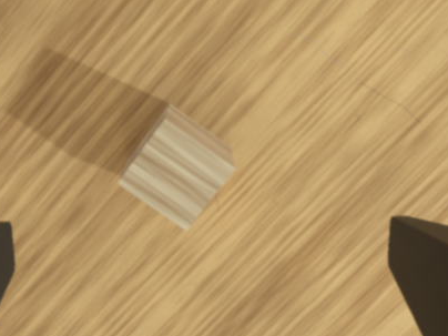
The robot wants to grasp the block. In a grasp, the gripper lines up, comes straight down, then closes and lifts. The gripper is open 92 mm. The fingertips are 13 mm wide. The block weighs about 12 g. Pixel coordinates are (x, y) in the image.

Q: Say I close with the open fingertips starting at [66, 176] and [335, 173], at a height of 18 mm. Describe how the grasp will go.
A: It's held firmly, and lifts cleanly.
